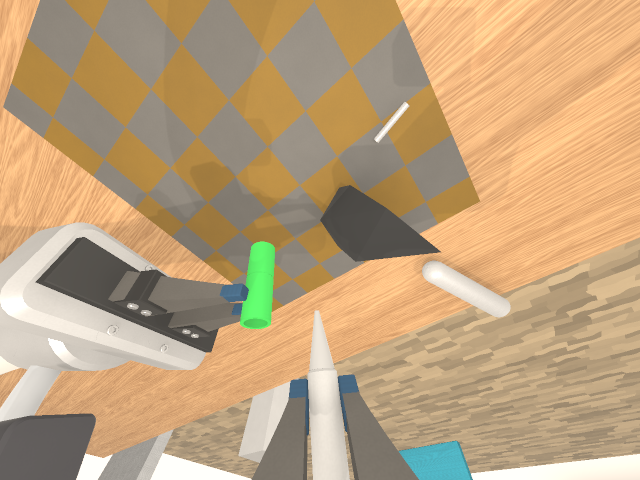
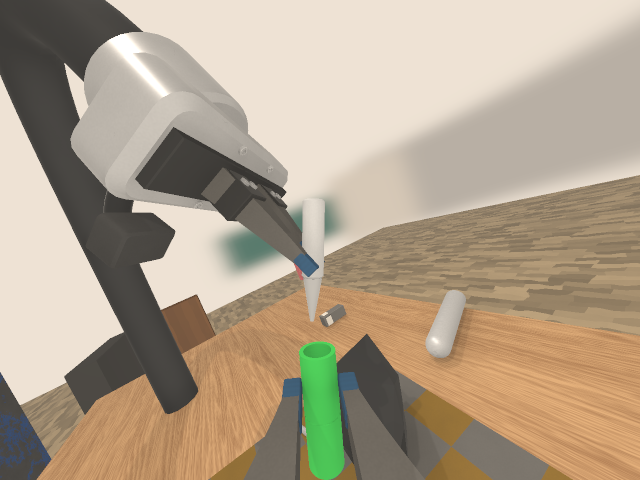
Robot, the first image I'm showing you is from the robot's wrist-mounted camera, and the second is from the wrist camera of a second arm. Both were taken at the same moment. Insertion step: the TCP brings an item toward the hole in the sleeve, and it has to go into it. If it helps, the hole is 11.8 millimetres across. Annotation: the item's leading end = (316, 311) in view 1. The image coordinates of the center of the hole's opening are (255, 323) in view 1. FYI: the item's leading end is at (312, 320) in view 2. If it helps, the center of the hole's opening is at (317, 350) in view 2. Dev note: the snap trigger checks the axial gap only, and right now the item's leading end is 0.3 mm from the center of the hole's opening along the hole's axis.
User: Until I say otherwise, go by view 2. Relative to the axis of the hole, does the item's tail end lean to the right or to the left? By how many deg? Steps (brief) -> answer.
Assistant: Tip at (312, 320)
50 mm back along its center line: (313, 231)
If it were straight, that would be at (304, 232)
The difference has a component of 9.0 px to the right
At about 1.81 px/mm, that's 9.0 / 1.81 = 5.0 mm
Its tail end leans asin(5.0 / 50) = 6° that way, so its tip points to the left
=> Right, 6 deg

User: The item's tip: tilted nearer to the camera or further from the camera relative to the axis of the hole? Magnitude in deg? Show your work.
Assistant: If it were straight, the item would be seen about 69° from end-on
It's seen about 68° from end-on
Its tail end leans 69 - 68 = 1° nearer to the camera, so its tip points further from the camera
=> Further, 1 deg

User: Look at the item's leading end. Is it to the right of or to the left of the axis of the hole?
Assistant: Left

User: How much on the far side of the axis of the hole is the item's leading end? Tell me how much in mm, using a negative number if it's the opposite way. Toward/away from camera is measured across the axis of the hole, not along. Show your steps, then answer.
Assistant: View 2: tip at (312, 320), hole at (317, 350)
View 1: tip at (316, 311), hole at (255, 323)
Let g be the gap along the axis, d the offset away from view 2's camera, and s the offset to the right in view 2
s ≈ -1.3 mm
In view 2 it looks 15.2 mm out along the axis: 0.89 g + 0.46 d = 15.2
In view 1 it looks 27.7 mm across the axis (right is positive): 0.87 d + 0.49 s = 27.7
Solving: g = 0.2 mm, d = 32.6 mm
=> 32.6
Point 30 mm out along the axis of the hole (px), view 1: (248, 393)
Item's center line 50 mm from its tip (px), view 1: (328, 451)
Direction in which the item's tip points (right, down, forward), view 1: [-0.08, -0.82, 0.57]
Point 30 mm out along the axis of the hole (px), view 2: (311, 279)
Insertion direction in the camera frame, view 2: [0.08, 1.00, 0.05]
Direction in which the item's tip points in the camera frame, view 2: [-0.02, 1.00, 0.06]
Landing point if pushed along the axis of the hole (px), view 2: (312, 321)
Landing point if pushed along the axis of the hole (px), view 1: (316, 310)
